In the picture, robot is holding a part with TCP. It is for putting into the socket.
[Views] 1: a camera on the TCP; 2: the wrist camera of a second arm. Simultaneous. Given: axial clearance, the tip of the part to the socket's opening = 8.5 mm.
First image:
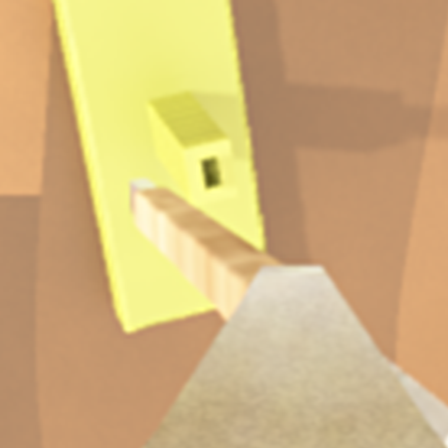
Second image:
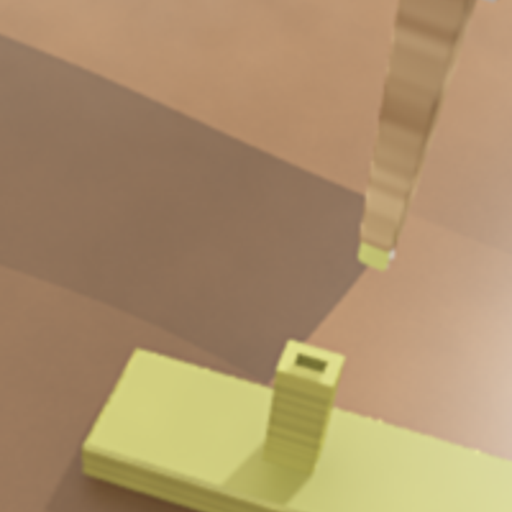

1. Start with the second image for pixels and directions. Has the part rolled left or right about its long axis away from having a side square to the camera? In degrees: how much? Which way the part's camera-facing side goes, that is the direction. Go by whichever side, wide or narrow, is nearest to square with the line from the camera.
Unclear from this view: somewhere between 28° left and 0°. I'd look again from closer, or from another side.
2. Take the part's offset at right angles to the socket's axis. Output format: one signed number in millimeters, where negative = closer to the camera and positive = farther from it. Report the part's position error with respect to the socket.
10
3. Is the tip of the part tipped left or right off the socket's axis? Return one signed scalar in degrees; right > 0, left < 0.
0
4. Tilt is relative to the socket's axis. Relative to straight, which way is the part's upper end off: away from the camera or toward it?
Its upper end is off toward the camera.
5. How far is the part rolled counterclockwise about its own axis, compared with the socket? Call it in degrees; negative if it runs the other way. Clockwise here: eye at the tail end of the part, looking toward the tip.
-8
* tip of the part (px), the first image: [135, 193]
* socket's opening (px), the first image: [211, 173]
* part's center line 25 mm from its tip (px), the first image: [235, 277]
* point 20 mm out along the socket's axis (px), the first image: [264, 242]
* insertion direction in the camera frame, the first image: [-0.32, -0.45, 0.84]
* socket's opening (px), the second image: [310, 362]
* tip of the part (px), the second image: [374, 262]
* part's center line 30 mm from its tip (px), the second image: [427, 44]
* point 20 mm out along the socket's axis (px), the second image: [337, 228]
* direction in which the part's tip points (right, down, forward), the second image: [-0.02, 0.46, 0.89]
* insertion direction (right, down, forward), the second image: [-0.06, 0.58, 0.81]
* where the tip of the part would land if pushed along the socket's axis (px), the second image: [361, 315]
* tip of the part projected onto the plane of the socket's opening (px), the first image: [117, 164]
